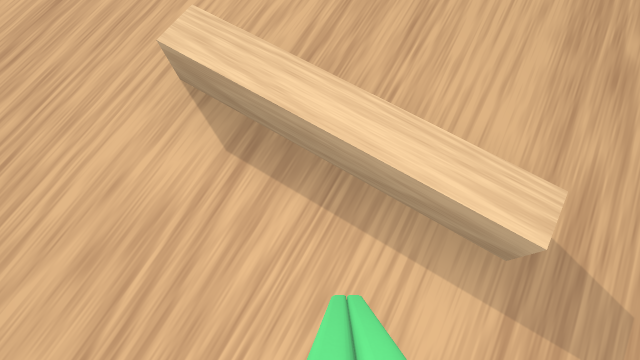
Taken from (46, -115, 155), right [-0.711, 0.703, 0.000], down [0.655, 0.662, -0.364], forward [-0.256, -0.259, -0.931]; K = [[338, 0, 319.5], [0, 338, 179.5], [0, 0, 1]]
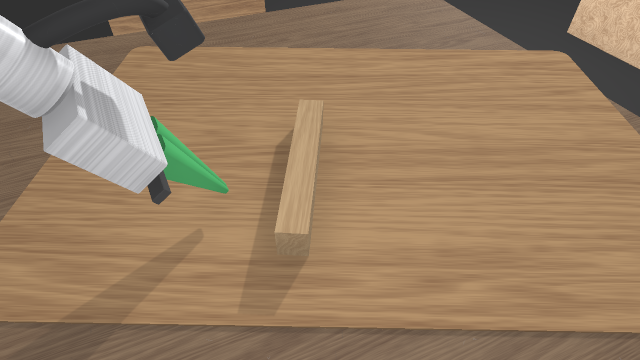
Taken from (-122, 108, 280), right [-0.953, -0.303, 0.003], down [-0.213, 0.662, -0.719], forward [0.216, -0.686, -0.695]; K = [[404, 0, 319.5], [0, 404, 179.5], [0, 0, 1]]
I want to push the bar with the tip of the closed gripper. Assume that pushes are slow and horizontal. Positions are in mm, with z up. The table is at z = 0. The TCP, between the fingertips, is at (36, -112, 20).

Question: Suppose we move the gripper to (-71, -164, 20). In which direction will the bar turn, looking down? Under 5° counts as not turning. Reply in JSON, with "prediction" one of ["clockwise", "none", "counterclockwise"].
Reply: {"prediction": "counterclockwise"}
